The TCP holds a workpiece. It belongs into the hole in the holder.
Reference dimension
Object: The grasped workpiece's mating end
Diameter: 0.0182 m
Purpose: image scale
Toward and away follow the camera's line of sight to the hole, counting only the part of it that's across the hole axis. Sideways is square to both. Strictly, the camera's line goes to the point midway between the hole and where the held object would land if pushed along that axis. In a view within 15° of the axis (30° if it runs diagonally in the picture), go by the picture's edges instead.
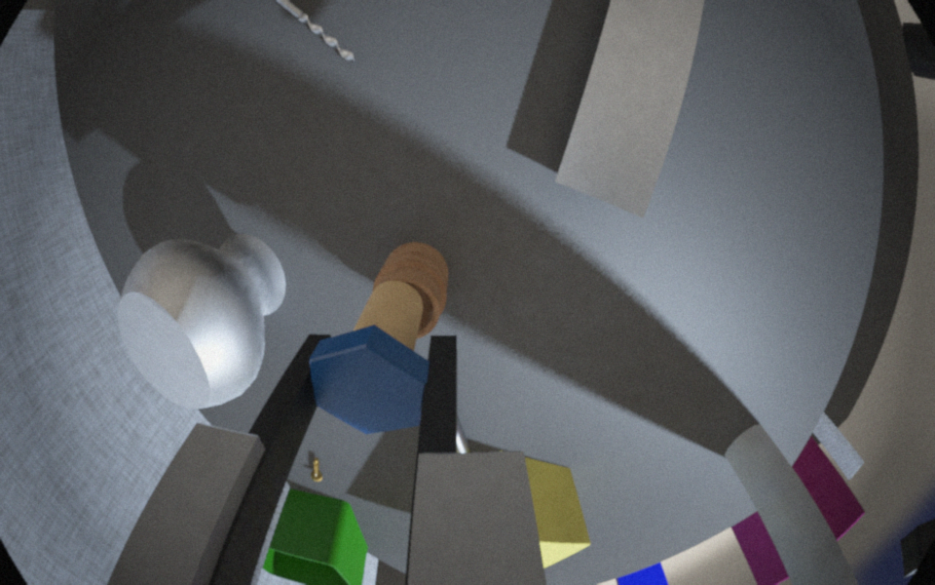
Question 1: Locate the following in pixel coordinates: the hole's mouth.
(404, 310)
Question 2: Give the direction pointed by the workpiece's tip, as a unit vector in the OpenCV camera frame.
[-0.01, -0.47, 0.88]
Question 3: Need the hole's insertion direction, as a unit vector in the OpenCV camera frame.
[-0.02, -0.44, 0.90]
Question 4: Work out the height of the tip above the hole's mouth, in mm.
1.6
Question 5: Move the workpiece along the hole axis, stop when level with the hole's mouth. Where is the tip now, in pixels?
(397, 300)
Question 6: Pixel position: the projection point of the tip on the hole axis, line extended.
(404, 313)
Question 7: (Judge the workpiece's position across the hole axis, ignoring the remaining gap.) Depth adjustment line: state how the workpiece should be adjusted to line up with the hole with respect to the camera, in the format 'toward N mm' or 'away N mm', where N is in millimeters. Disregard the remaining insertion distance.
away 3.2 mm
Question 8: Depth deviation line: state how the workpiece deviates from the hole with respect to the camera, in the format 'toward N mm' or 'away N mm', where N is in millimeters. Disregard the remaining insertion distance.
toward 3.2 mm
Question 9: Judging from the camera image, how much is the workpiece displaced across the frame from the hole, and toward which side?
3.4 mm toward the left
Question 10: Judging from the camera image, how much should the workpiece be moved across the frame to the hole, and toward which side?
3.4 mm toward the right
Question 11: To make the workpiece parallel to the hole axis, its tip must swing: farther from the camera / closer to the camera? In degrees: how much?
2° farther
